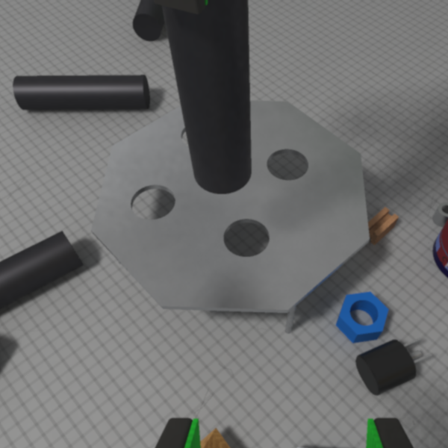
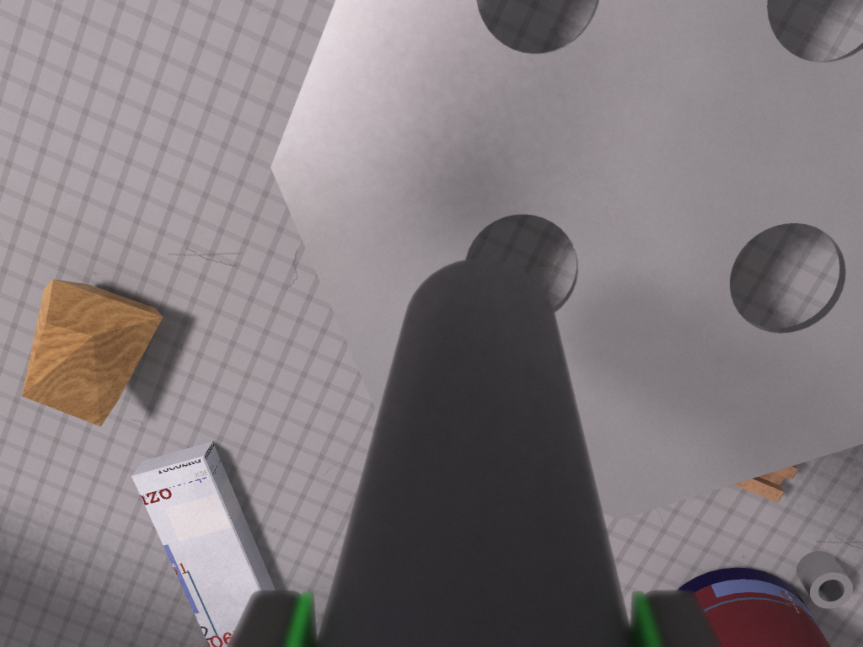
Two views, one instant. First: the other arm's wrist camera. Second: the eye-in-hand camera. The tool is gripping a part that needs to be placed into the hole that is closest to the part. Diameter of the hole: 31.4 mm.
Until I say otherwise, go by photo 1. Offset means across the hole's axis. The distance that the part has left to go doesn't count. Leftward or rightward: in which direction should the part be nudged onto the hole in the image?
Rightward
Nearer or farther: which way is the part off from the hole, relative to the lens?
Nearer
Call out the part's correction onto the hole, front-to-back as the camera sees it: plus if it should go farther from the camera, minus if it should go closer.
+9 mm
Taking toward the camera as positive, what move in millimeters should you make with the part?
-9 mm
